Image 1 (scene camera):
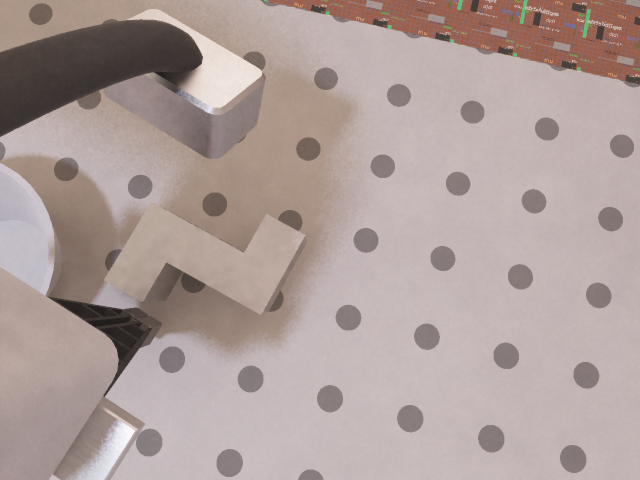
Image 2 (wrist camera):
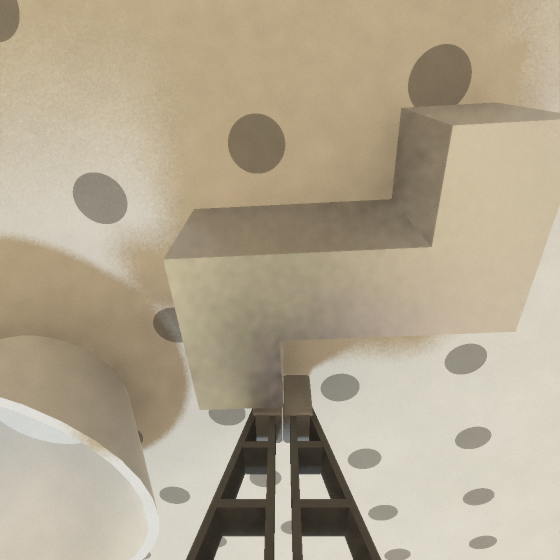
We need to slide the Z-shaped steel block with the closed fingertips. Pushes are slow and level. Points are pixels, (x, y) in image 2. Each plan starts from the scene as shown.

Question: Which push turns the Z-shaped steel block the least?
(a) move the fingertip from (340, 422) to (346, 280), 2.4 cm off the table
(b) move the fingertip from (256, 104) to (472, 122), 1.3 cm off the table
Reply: (a)

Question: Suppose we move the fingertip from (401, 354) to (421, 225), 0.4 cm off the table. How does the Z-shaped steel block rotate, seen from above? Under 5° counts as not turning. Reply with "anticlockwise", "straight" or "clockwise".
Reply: anticlockwise

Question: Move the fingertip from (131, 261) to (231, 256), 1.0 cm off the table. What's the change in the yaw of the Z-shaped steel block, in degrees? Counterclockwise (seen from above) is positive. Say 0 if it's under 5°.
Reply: 0

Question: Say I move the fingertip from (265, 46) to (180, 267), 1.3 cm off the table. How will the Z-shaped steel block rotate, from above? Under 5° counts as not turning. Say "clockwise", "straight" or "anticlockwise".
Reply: anticlockwise

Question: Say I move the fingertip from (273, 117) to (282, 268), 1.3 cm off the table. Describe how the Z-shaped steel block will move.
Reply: It slides, and turns counterclockwise by about 20° (seen from above).

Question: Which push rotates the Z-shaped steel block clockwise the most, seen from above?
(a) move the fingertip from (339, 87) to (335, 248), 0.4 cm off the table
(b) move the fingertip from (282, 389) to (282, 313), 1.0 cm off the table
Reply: (b)

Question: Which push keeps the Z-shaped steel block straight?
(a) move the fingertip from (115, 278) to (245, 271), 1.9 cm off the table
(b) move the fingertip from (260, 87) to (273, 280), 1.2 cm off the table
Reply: (a)

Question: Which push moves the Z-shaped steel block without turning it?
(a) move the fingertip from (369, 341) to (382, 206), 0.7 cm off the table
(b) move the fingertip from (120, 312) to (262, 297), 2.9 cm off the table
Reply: (b)
